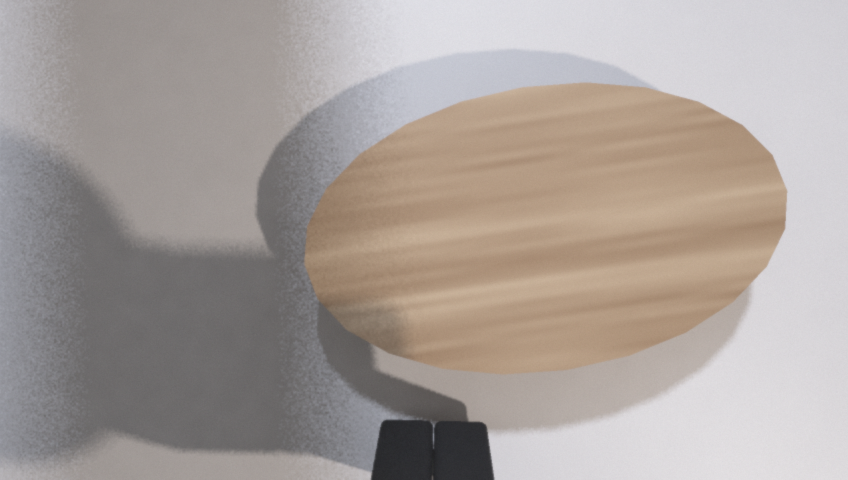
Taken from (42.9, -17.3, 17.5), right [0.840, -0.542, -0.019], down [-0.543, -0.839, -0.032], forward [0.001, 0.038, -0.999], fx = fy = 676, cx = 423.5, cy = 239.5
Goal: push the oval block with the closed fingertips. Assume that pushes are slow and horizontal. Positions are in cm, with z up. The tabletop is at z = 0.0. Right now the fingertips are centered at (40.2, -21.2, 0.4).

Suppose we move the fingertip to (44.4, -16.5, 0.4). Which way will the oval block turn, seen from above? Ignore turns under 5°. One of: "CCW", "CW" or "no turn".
CW

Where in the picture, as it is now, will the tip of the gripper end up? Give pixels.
(471, 202)

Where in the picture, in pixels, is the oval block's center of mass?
(537, 229)

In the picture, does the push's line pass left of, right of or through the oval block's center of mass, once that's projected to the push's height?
Left of it

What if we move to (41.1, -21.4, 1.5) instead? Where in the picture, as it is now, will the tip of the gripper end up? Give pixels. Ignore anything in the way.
(470, 453)
